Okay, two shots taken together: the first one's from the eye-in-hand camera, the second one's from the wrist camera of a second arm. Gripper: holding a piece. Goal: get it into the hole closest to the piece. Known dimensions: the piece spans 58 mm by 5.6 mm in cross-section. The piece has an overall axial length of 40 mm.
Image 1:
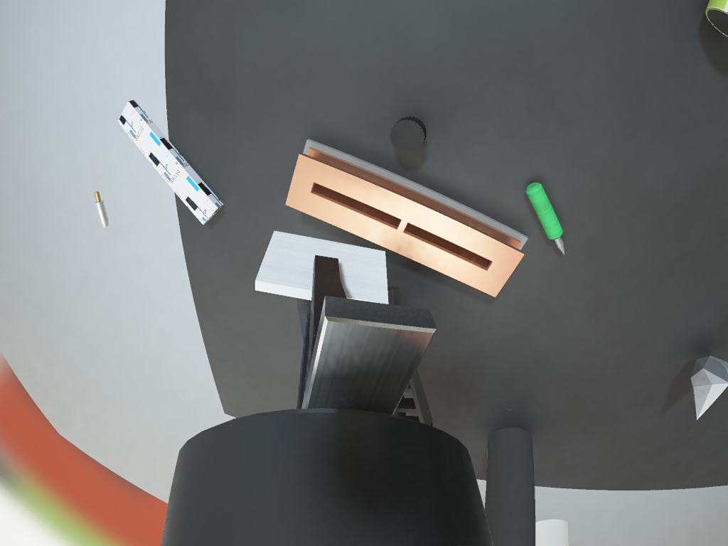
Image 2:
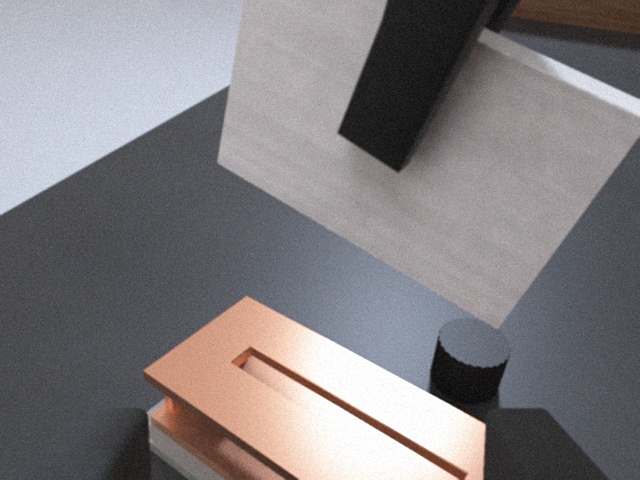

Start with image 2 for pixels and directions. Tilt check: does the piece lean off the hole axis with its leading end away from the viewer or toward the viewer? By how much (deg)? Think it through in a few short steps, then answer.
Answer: If it were straight, the piece would be seen about 58° from end-on
It's seen about 51° from end-on
Its tail end leans 58 - 51 = 7° toward the viewer, so its leading end points away from the viewer
Answer: Away, 7 degrees
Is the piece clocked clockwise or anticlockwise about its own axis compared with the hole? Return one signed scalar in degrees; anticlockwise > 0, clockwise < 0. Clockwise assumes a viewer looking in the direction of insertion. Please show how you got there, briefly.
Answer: Across its leading end, its midline runs from (226, 157) to (501, 320)
Matched to the hole, that would run from (237, 151) to (495, 331)
So it's rolled about 6° anticlockwise
Answer: 6
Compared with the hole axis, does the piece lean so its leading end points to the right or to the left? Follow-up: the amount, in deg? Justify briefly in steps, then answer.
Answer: Leading end at (354, 233)
10 mm back along its center line: (372, 190)
If it were straight, that would be at (360, 184)
The difference has a component of 12.2 px to the right
At about 5.94 px/mm, that's 12.2 / 5.94 = 2.1 mm
Its tail end leans asin(2.1 / 10) = 12° that way, so its leading end points to the left
Answer: Left, 12 degrees
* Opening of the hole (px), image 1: (355, 205)
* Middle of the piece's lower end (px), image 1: (329, 245)
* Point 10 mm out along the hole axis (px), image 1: (351, 211)
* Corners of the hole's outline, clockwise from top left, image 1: (313, 182), (401, 219), (397, 229), (310, 192)
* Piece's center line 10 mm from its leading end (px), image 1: (327, 256)
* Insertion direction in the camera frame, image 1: [0.23, -0.52, 0.82]
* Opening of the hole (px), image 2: (339, 412)
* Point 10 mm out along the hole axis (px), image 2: (343, 382)
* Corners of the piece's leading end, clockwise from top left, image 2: (217, 163), (235, 152), (505, 310), (497, 330)
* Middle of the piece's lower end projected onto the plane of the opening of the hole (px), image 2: (333, 419)
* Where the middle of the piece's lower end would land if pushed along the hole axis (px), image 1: (354, 208)
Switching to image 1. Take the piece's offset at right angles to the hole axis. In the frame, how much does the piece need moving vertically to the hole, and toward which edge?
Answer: 2.2 mm, toward the top edge
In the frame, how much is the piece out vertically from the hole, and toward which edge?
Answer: 2.2 mm, toward the bottom edge
